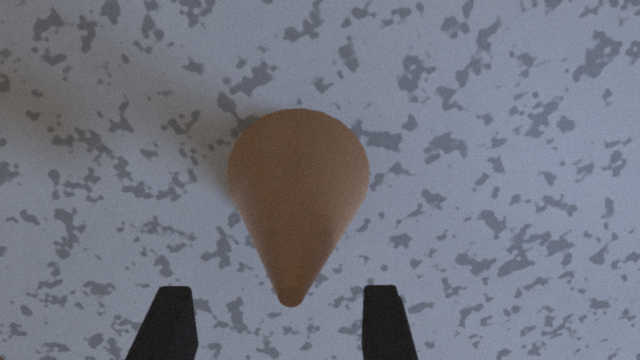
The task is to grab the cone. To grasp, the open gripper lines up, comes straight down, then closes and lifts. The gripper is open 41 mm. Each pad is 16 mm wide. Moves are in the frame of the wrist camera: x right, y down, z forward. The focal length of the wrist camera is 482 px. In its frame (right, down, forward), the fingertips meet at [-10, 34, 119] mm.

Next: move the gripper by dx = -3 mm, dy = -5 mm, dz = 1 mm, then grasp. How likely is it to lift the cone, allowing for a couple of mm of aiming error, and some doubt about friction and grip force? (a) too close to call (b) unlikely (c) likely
c

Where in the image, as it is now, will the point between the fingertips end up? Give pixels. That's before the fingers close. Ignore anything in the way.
[268, 294]

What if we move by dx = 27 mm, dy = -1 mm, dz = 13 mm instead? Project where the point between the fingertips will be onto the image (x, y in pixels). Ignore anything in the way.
[382, 298]

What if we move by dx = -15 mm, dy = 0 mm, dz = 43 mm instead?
[244, 280]
